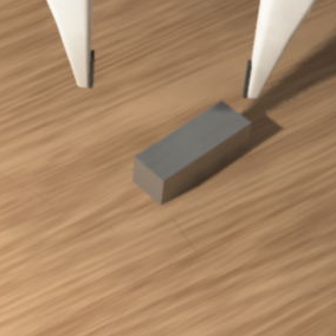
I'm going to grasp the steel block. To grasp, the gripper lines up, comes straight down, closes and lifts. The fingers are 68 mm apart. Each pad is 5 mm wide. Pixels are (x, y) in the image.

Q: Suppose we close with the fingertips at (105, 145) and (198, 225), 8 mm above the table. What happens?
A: It's held firmly, and lifts cleanly.
